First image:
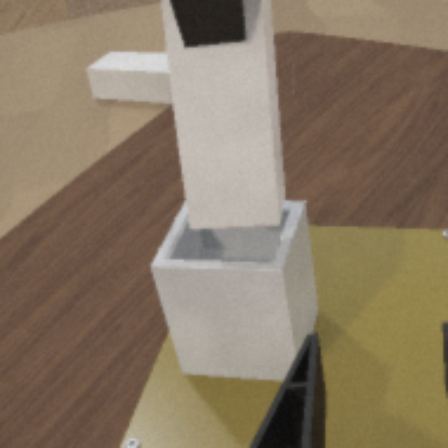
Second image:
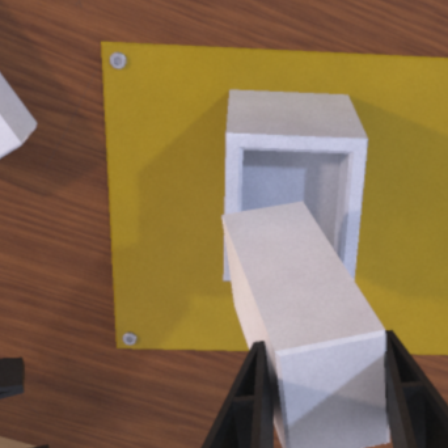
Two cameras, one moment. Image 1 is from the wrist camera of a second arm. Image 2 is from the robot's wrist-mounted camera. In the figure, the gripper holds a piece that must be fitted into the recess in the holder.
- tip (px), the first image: (239, 213)
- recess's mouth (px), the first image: (230, 231)
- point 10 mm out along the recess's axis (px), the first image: (225, 208)
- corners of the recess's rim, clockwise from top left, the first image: (194, 206), (289, 207), (270, 260), (167, 257)
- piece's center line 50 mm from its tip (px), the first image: (224, 65)
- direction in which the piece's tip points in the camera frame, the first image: [0.03, 0.85, 0.52]
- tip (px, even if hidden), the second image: (267, 253)
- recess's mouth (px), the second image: (293, 212)
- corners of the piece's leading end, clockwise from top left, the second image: (224, 215), (299, 203), (307, 288), (236, 301)
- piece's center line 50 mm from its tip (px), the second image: (308, 341)
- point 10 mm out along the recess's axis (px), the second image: (294, 225)
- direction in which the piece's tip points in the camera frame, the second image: [-0.22, -0.46, 0.86]
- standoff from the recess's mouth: 13.2 mm
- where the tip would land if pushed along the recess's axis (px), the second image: (266, 235)
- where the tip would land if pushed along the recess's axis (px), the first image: (245, 245)

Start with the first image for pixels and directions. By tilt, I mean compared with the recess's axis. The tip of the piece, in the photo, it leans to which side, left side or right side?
left

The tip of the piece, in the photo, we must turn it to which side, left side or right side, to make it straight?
right

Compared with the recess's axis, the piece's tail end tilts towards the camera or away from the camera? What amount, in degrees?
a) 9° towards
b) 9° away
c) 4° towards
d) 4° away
b

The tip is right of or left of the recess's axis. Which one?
right

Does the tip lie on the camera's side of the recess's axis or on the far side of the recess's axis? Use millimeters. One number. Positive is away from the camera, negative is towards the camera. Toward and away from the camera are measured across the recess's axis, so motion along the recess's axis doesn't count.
-9.8

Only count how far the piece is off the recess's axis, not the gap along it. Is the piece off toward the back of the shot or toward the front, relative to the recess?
Toward the front

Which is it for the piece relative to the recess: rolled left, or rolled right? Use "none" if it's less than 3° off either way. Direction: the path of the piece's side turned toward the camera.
right

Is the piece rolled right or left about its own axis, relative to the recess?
right

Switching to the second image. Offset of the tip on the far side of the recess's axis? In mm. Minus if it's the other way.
6.5
